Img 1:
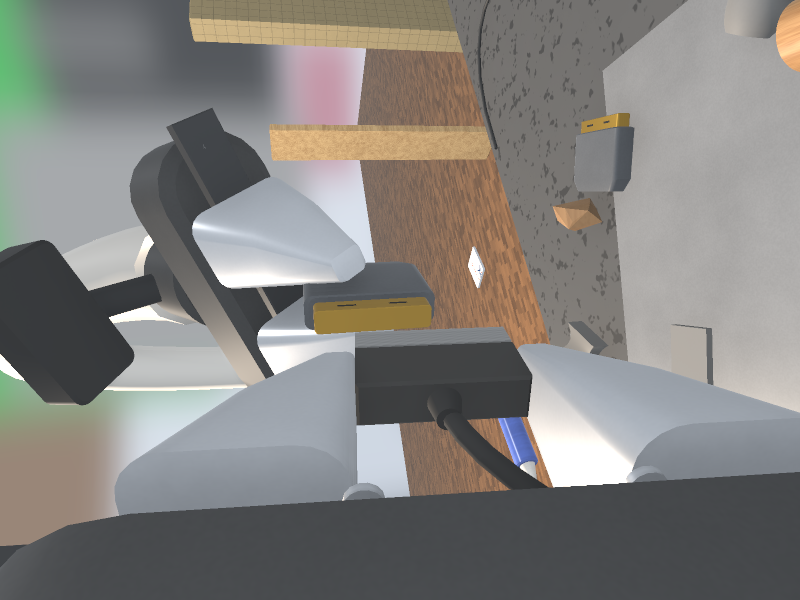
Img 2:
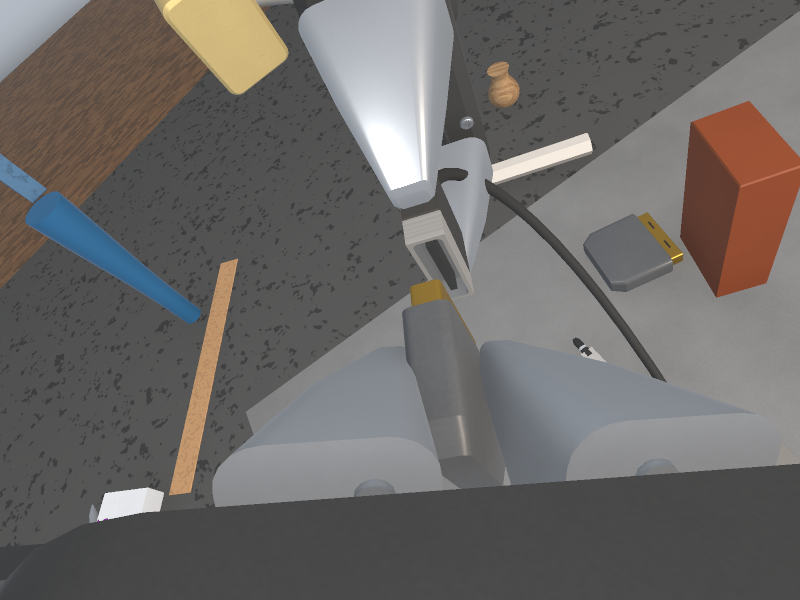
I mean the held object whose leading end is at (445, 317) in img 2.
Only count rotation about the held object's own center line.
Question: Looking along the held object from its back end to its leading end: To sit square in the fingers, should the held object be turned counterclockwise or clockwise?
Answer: clockwise
